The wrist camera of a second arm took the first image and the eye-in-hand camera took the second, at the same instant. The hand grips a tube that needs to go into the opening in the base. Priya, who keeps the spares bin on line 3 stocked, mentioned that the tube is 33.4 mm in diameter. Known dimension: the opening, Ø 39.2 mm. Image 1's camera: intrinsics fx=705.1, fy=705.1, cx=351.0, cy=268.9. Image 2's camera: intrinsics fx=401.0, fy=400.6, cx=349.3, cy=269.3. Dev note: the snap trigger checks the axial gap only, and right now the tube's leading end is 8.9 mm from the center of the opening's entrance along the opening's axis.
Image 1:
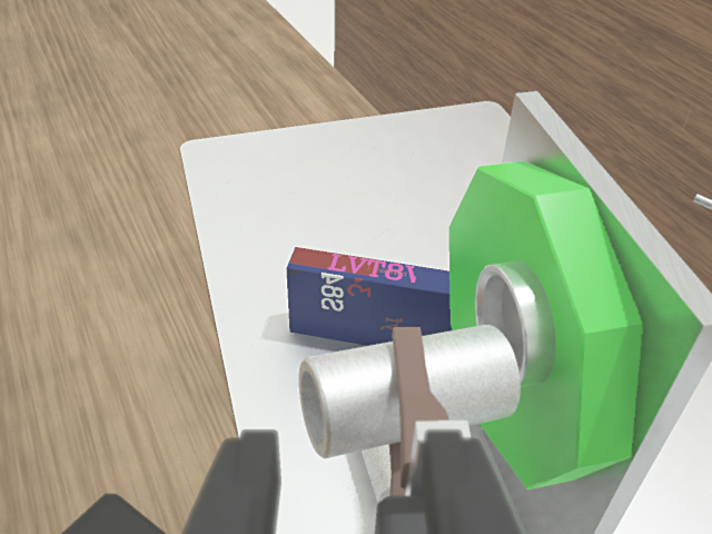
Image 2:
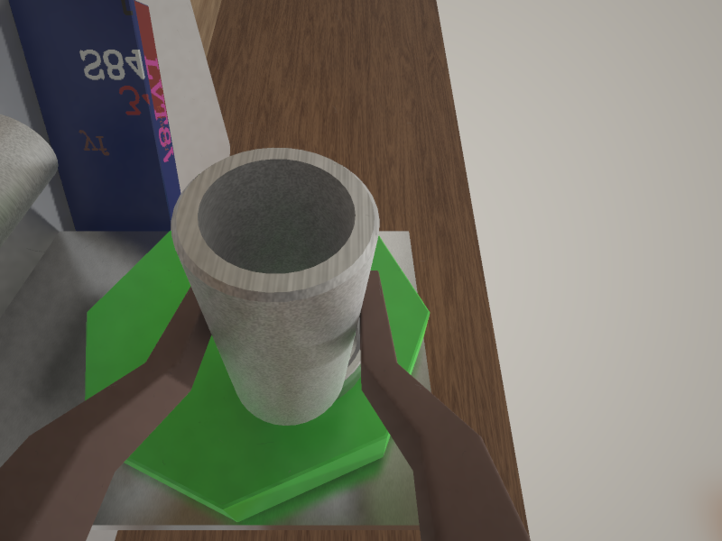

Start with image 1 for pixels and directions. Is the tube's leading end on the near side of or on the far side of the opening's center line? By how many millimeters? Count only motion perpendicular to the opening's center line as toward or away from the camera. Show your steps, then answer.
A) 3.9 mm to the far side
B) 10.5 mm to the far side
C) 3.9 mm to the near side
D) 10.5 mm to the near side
Image 1: tip at [494, 370], opening at [498, 326]
Image 2: tip at [290, 367], opening at [302, 330]
Let g be the gap along the axis, d the offset away from image 1's camera, and s the offset downward in image 1
s ≈ 15.6 mm
In image 1 it looks 4.3 mm out along the axis: 0.93 g + 0.37 d - 0.01 s = 4.3
In image 2 it looks -5.3 mm across the axis (right is positive): -0.64 d - 0.77 s = -5.3
Solving: g = 9.0 mm, d = -10.5 mm
=> D

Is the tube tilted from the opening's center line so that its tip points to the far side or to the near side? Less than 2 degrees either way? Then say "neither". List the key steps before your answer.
Tip at [494, 370]
50 mm back along its center line: [364, 397]
If it were straight, that would be at [359, 394]
The difference has a component of 3.4 px to the near side
At about 0.51 px/mm, that's 3.4 / 0.51 = 6.7 mm
Its back end leans asin(6.7 / 50) = 8° that way, so its tip points to the far side
=> far side
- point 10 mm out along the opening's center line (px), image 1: [473, 330]
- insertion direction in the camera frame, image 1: [0.97, -0.14, 0.18]
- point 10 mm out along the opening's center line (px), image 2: [299, 314]
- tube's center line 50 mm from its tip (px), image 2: [283, 274]
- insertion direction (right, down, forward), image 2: [0.00, 0.65, 0.76]
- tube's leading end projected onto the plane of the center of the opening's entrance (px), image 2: [293, 381]
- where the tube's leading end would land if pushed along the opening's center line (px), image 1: [517, 366]

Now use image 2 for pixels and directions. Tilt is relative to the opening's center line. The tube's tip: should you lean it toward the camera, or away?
toward

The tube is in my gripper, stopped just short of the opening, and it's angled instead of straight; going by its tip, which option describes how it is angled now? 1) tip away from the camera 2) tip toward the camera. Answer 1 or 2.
1
